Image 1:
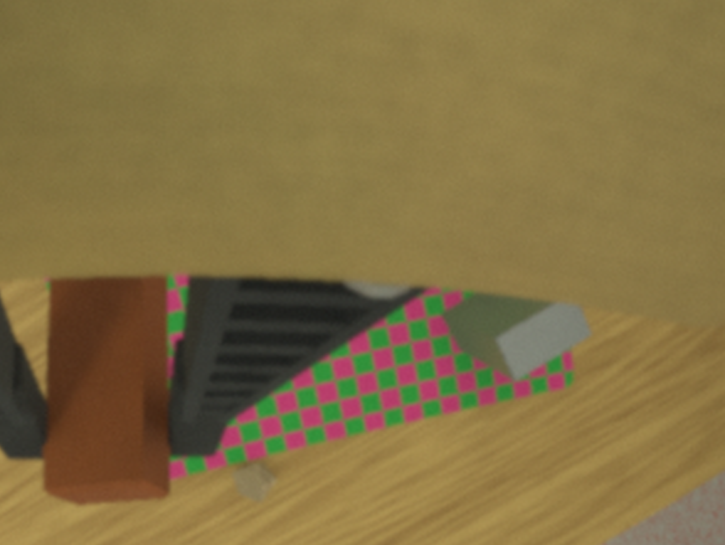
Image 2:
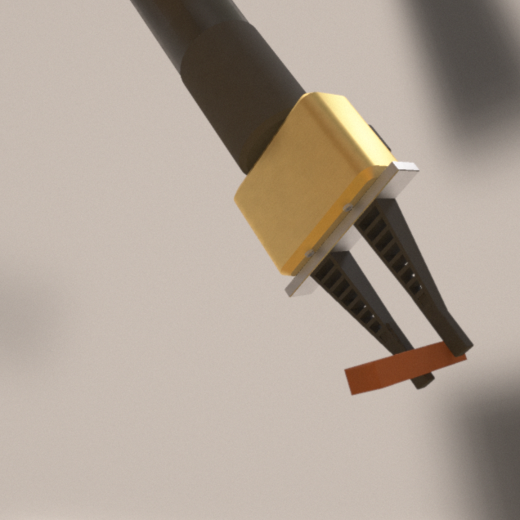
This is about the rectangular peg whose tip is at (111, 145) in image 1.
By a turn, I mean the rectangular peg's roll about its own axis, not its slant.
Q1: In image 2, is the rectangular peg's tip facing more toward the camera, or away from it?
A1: Toward
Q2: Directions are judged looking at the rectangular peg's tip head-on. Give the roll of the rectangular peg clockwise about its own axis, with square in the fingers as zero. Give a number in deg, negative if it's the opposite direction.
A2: 22
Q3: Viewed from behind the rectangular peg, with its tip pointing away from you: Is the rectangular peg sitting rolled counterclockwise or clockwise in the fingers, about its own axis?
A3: Counterclockwise
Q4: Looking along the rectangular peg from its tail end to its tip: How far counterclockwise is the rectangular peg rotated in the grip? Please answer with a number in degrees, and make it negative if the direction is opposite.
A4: 22
